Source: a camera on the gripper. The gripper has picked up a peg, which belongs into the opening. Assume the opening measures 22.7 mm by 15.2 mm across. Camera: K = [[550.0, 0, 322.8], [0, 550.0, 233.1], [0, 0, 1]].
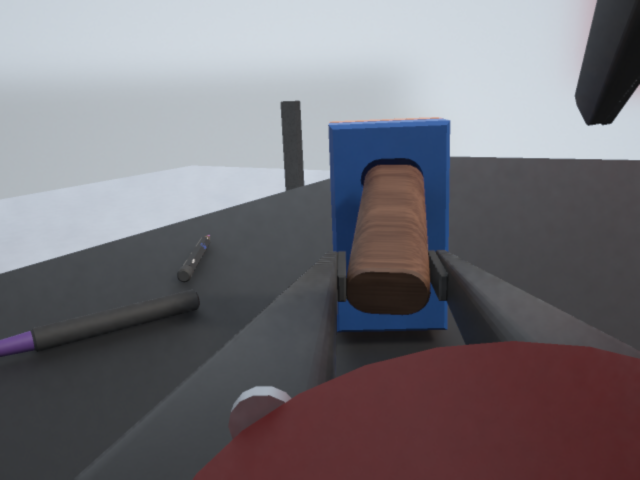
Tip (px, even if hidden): [394, 181]
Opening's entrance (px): [392, 179]
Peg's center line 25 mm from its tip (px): [392, 211]
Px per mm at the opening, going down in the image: 2.7
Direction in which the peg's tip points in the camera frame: [0.14, -0.46, 0.88]
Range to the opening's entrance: 20.2 cm
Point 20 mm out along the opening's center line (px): [397, 188]

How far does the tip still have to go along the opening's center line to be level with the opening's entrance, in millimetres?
Can't tell exactly from nearly end-on: about 0 to 21 mm. A look from the side would help.
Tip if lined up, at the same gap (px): [392, 180]
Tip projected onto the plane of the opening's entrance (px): [393, 180]

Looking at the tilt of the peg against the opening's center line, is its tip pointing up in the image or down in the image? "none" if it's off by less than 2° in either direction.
Up

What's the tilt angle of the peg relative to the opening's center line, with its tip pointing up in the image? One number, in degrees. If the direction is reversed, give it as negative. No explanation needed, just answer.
13

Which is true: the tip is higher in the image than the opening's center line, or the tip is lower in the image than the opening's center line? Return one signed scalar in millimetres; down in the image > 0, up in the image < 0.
0.4

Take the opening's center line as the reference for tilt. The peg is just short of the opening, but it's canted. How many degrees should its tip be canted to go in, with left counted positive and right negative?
+6°
